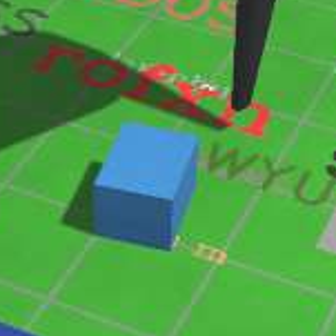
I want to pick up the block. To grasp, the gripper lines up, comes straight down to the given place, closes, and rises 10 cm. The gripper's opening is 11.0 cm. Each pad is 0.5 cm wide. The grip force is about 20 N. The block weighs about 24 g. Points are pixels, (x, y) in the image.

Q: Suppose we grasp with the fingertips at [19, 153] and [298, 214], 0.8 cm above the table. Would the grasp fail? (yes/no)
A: no
